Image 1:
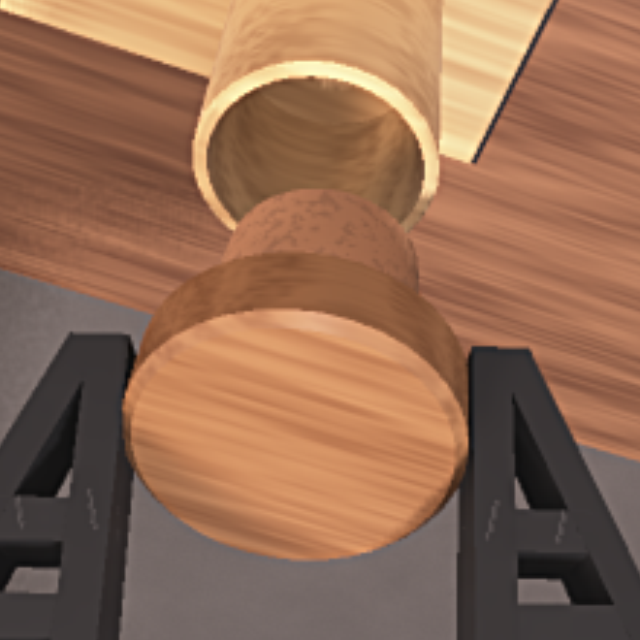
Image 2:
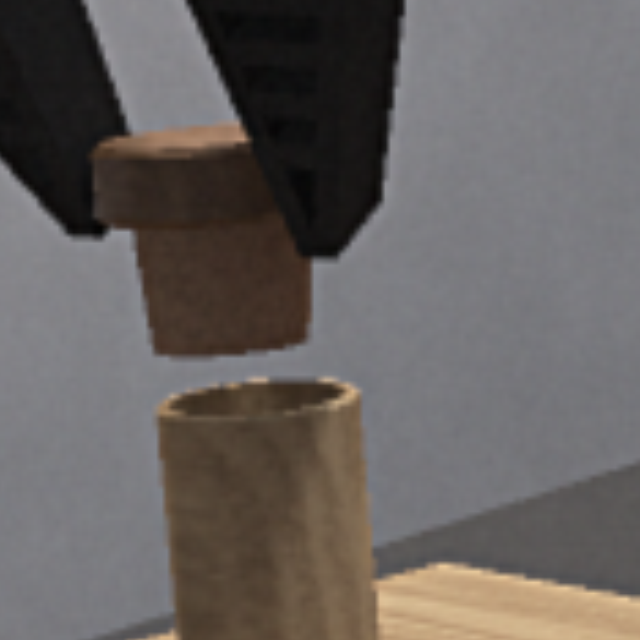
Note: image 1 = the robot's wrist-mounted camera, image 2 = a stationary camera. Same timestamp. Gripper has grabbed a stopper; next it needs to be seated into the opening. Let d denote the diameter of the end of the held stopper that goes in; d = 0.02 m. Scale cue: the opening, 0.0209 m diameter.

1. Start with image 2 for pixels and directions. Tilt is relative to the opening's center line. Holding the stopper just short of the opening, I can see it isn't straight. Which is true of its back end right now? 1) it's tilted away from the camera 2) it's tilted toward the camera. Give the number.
1
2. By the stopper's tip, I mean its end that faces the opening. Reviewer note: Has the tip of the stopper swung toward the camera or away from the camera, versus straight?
The tip has swung 2.1° toward the camera.
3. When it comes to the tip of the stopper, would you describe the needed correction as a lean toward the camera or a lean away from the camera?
Away
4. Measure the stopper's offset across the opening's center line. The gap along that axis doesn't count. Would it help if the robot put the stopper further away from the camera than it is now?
Yes
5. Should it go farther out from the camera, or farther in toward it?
Farther out from the camera, 5.6 mm.
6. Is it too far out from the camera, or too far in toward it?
Too far in toward the camera, 5.6 mm.
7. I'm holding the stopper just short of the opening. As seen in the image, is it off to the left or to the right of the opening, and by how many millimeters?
To the left, 2.4 mm
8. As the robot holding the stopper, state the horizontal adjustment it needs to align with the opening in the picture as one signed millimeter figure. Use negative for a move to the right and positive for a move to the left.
-2.4 mm
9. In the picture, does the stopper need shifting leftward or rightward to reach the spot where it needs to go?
It needs shifting rightward.
